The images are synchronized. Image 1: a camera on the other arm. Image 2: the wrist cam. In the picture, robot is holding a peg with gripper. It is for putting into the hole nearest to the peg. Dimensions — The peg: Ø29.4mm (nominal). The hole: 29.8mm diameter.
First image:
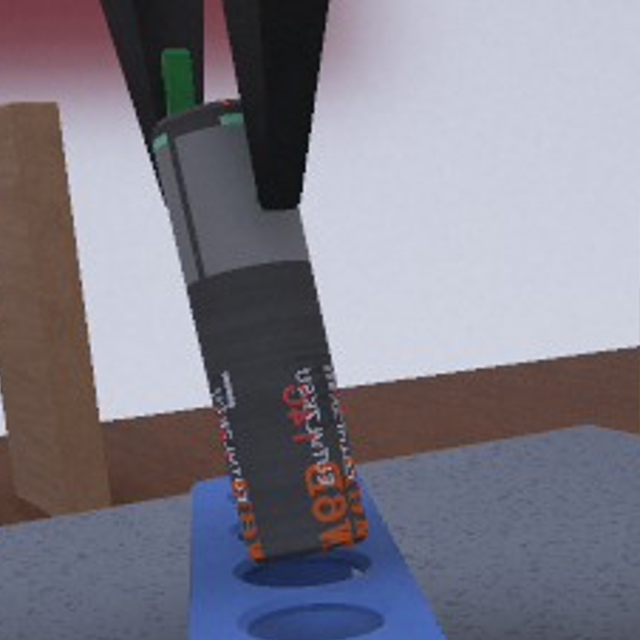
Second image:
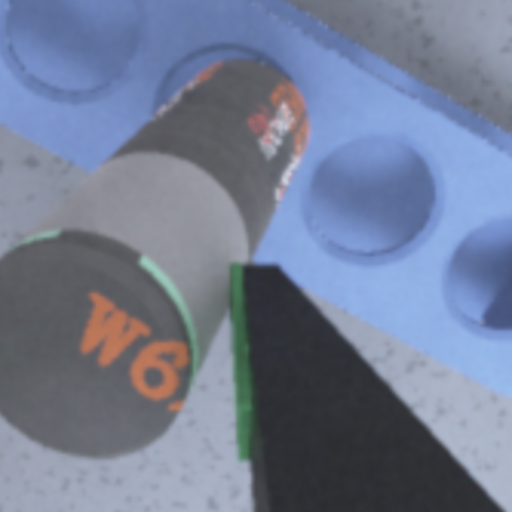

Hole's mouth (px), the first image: (302, 566)
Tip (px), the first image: (310, 551)
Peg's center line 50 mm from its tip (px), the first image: (263, 340)
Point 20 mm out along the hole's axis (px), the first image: (295, 485)
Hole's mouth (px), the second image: (226, 117)
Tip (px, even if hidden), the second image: (244, 122)
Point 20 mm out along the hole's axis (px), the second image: (228, 145)
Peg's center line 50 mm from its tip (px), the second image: (182, 207)
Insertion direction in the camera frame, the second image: [-0.01, -0.28, 0.96]
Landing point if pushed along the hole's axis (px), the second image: (243, 116)
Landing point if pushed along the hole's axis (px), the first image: (311, 569)
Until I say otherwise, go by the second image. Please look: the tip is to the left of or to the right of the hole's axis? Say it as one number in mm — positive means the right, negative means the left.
4
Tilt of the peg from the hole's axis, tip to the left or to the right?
Right
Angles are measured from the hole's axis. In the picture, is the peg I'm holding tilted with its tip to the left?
No
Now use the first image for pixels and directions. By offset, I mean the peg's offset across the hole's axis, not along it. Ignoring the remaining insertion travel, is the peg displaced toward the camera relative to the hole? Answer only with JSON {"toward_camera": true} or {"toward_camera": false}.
{"toward_camera": true}
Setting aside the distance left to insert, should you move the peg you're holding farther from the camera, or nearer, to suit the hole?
Farther
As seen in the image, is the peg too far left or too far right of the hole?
Too far right
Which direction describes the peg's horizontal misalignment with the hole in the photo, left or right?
Right
